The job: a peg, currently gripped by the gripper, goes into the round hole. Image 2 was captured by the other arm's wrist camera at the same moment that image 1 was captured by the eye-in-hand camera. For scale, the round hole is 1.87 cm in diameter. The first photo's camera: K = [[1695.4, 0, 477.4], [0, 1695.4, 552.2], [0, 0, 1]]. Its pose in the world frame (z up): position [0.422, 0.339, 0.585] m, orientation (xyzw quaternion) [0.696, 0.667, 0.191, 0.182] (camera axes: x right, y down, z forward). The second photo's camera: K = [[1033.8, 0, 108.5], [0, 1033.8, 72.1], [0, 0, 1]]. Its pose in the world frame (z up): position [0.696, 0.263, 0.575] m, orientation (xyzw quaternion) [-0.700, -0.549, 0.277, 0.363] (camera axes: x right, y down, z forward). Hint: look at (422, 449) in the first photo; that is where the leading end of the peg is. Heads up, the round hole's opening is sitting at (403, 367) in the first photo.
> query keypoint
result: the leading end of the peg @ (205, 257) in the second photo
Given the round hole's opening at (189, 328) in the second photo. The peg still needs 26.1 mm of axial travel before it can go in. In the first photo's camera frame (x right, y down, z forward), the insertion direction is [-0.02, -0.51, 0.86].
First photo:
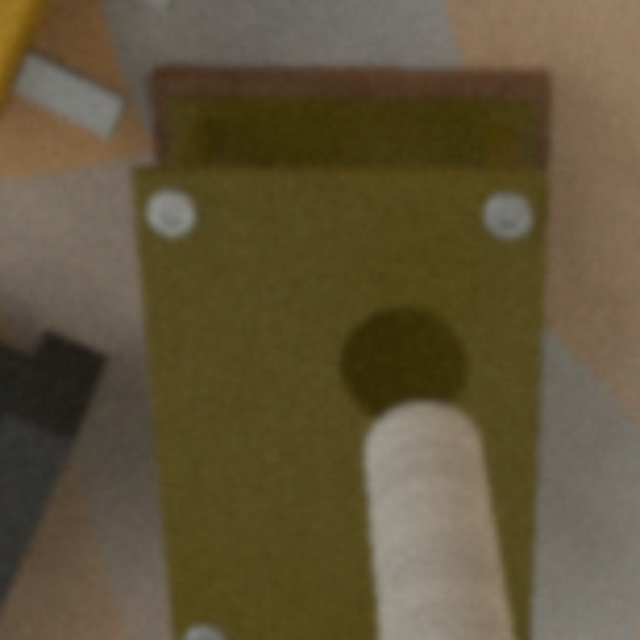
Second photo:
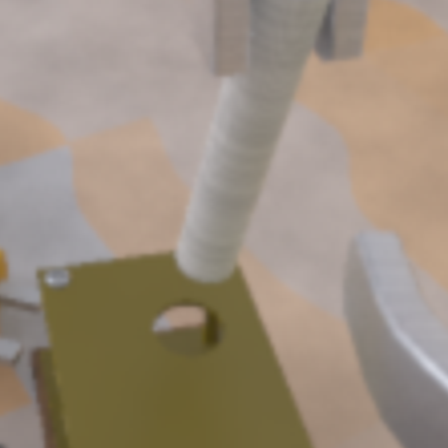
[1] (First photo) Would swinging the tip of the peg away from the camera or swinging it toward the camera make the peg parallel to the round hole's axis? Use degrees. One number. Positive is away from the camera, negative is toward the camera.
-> 10
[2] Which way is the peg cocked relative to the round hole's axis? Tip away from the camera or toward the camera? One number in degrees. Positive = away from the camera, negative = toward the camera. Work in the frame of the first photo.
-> -10
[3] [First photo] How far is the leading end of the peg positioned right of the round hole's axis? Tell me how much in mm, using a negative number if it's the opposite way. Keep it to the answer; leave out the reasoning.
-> 2.9
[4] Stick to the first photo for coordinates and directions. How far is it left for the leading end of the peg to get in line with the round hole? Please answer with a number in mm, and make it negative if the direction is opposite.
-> 2.9
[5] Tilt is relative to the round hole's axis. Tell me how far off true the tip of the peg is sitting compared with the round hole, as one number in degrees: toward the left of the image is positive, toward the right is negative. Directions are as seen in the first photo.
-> 5°
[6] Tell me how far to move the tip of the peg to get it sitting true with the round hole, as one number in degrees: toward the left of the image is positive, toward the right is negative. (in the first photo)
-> -5°
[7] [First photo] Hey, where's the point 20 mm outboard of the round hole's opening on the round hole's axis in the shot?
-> (401, 428)
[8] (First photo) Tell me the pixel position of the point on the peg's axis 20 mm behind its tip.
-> (435, 547)
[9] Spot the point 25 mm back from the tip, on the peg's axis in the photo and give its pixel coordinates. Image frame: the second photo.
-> (225, 194)
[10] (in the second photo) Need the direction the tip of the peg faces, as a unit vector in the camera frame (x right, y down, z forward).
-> [-0.12, 0.71, 0.70]
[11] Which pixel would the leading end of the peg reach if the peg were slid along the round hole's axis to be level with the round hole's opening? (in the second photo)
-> (199, 326)
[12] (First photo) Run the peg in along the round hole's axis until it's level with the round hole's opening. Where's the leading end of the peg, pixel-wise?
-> (423, 367)
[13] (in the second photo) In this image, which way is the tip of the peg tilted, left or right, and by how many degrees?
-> Left, 7 degrees
